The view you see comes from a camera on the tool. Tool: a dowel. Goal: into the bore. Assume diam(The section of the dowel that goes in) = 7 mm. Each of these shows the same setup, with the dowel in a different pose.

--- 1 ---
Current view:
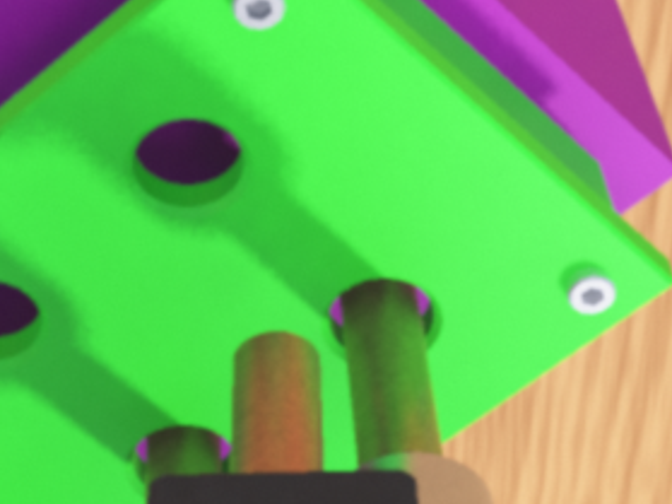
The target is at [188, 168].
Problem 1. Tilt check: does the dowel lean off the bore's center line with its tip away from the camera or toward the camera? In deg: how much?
toward, 4°
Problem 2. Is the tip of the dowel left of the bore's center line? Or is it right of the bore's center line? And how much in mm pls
right, 7 mm
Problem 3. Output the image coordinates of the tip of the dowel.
[276, 352]

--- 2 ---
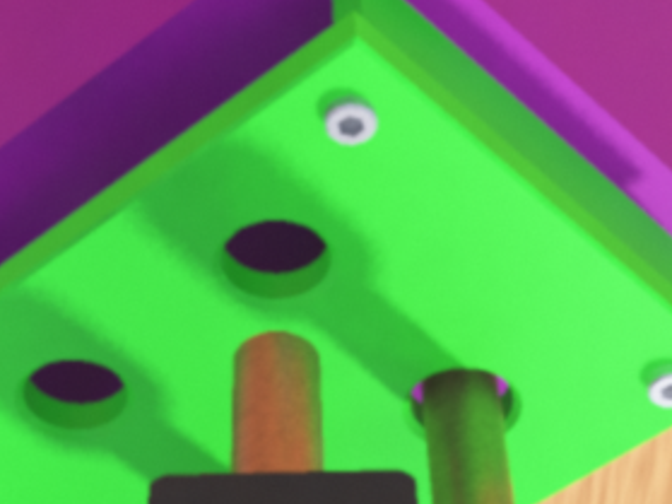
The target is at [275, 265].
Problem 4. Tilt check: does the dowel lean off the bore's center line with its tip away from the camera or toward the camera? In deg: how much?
0°
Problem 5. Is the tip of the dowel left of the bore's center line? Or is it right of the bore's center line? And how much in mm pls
0 mm
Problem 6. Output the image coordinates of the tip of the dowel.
[276, 352]

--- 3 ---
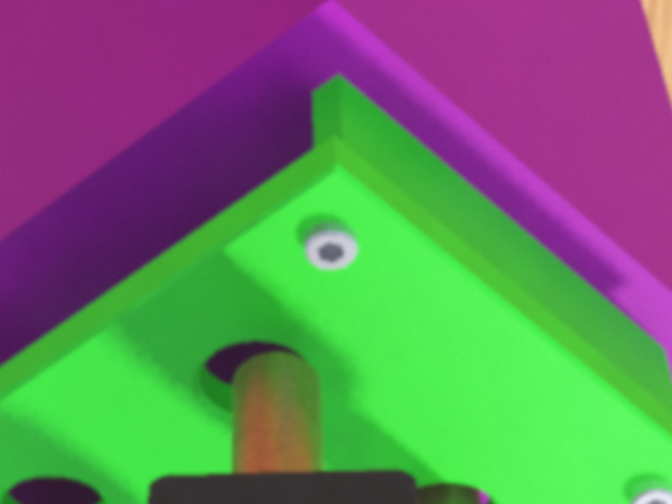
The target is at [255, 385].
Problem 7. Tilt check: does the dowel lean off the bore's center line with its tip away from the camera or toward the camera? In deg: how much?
away, 4°
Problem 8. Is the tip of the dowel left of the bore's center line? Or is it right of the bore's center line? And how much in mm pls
right, 2 mm
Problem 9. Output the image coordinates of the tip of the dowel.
[276, 376]

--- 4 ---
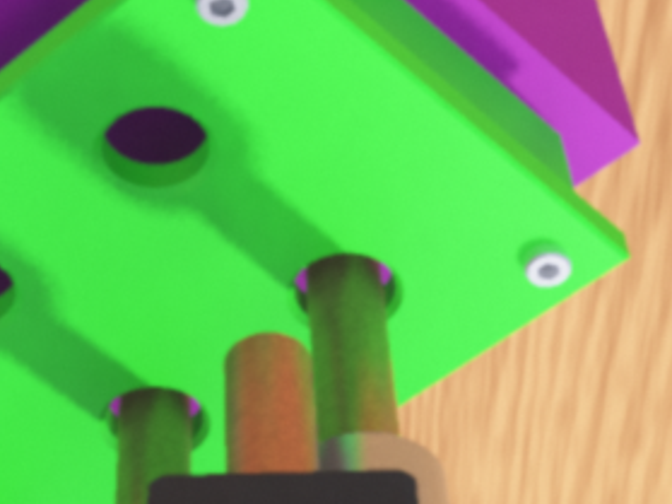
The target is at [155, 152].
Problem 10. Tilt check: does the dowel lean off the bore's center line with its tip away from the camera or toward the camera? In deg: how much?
0°
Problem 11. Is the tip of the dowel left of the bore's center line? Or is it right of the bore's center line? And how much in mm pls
right, 9 mm
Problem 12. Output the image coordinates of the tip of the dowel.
[267, 353]
